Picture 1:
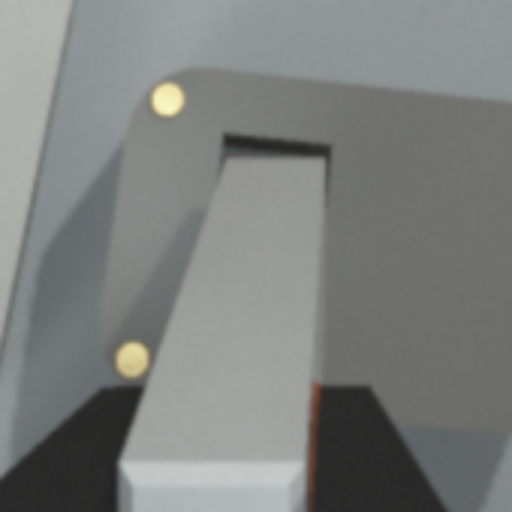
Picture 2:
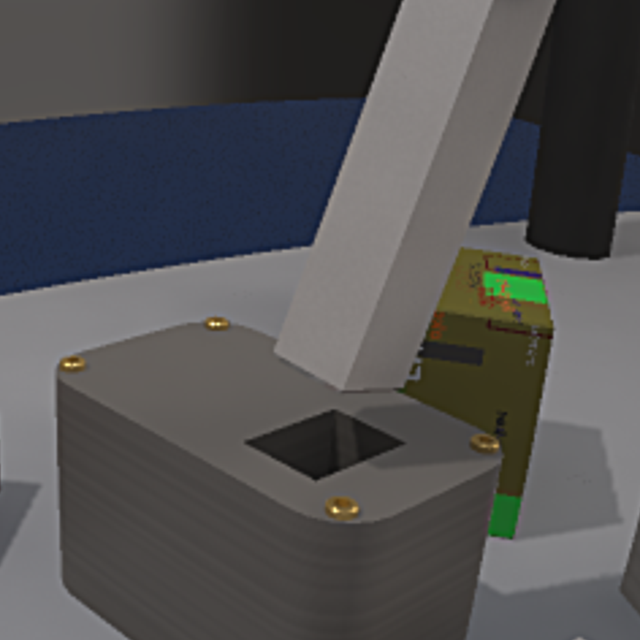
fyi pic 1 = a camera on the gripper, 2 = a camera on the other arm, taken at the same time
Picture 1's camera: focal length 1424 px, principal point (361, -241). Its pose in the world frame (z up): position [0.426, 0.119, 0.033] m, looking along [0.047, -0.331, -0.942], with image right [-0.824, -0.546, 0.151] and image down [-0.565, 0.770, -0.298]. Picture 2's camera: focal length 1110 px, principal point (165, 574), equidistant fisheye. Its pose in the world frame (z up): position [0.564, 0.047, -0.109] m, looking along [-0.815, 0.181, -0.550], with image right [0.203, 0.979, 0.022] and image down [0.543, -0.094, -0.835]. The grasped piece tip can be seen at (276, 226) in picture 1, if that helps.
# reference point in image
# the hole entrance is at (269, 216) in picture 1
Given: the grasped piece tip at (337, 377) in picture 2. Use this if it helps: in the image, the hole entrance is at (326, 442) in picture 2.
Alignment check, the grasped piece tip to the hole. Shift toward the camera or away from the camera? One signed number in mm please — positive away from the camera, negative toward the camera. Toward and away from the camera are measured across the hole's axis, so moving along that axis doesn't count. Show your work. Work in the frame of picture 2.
Tip at (337, 377), hole at (326, 442)
Gap along the axis ≈ 11.4 mm
Pushed straight in, it lands at (331, 439)
Its miss has a component of 3.1 px away from the camera
Scale that way ≈ 2.62 px/mm
Offset = 3.1 / 2.62 = 1.2 mm
Answer: -1.2
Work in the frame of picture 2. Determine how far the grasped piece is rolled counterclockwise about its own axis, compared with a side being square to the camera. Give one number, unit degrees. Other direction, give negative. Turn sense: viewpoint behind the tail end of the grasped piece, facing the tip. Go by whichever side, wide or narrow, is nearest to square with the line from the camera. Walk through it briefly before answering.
Across its tip, its midline runs from (310, 361) to (365, 392)
Square to the camera, that would run from (304, 363) to (370, 390)
So it's rolled about 28° clockwise
Answer: -28
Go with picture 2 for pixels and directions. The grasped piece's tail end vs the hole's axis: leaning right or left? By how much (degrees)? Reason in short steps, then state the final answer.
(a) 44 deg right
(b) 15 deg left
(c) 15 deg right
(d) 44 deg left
Tip at (337, 377)
50 mm back along its center line: (449, 87)
If it were straight, that would be at (363, 69)
The difference has a component of 88.4 px right
At about 6.67 px/mm, that's 88.4 / 6.67 = 13.3 mm
Its tail end leans asin(13.3 / 50) = 15° that way, so its tip points left
Answer: c
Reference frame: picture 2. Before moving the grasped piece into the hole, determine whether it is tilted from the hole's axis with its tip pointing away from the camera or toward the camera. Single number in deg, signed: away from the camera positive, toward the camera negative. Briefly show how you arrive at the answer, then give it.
If it were straight, the grasped piece would be seen about 67° from end-on
It's seen about 76° from end-on
Its tail end leans 76 - 67 = 9° away from the camera, so its tip points toward the camera
Answer: -9
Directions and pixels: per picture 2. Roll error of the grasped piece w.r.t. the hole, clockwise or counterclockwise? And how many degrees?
7 deg counterclockwise
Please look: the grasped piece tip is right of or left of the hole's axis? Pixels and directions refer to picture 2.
right
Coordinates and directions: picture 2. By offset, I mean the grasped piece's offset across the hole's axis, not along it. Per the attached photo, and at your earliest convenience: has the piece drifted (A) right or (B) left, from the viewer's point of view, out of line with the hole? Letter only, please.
A
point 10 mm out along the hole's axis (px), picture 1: (275, 216)
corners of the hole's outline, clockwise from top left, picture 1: (223, 132), (332, 144), (316, 301), (203, 290)
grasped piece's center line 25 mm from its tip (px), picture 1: (266, 285)
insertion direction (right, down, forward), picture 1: [-0.15, 0.30, 0.94]
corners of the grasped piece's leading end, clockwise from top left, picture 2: (280, 362), (337, 361), (391, 391), (337, 394)
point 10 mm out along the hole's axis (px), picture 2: (331, 387)
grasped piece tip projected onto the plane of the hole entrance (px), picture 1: (269, 225)
